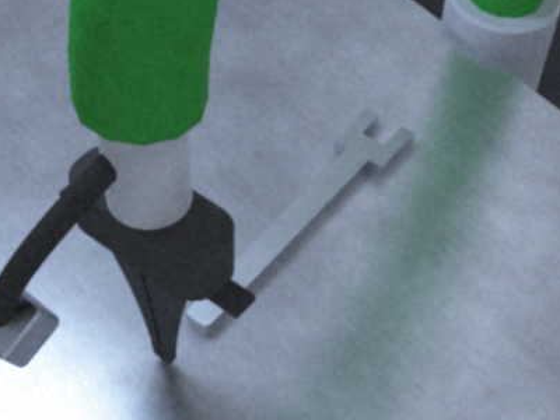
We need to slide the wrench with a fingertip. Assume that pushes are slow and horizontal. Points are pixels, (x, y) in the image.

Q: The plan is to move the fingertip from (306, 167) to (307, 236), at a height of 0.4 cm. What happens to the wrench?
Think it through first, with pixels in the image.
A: In the image, it goes mostly down.
The center of mass is at (308, 208).
The push's line passes through the center of mass.
Pushing down, through the center of mass, slides it with almost no turn.
Answer: It slides along with almost no turn.
